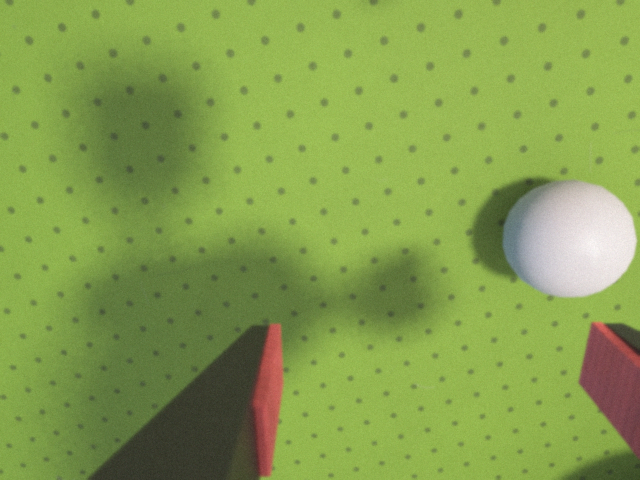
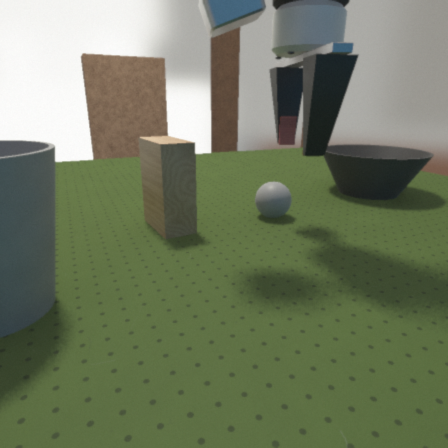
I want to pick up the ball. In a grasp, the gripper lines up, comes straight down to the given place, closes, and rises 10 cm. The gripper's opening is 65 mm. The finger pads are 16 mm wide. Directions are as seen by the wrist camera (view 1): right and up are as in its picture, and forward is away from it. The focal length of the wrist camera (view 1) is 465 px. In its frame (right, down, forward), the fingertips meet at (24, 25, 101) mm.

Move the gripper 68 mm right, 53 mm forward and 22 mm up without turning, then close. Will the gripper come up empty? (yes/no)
no

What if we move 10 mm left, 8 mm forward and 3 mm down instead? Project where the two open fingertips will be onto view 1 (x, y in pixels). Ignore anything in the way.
(241, 358) and (519, 357)

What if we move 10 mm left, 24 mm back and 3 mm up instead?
(213, 368) and (606, 366)
